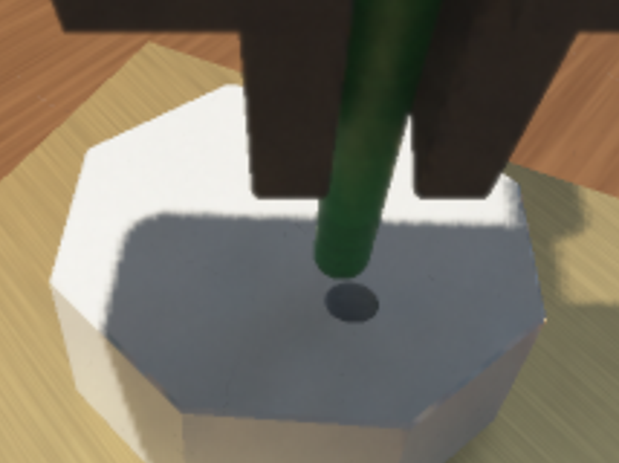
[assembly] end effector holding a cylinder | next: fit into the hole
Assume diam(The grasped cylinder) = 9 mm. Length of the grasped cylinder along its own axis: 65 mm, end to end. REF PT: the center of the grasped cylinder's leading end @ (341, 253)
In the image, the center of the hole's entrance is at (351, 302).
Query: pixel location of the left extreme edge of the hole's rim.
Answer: (324, 297)

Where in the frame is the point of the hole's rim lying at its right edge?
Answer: (378, 307)

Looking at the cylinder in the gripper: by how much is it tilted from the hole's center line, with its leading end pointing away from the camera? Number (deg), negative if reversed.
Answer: 23

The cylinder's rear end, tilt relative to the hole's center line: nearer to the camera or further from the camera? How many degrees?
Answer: Nearer, 23 degrees

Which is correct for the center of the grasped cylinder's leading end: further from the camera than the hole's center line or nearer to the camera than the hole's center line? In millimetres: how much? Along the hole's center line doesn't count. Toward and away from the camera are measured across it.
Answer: Further, 0.2 mm

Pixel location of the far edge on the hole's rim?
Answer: (355, 283)

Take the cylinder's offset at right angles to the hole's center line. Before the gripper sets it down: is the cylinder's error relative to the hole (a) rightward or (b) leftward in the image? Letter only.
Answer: b

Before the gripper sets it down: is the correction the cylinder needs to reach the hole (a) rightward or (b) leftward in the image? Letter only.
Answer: a

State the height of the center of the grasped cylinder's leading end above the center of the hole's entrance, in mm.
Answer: 10.3 mm

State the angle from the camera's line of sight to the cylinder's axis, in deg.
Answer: 24 degrees

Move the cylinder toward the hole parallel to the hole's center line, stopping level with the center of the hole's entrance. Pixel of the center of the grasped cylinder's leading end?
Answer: (333, 298)

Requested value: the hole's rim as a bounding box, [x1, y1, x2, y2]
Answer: [324, 282, 378, 323]

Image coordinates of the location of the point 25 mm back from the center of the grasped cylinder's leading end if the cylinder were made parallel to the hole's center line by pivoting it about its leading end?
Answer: (366, 112)

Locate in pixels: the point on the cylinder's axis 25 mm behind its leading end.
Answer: (357, 172)
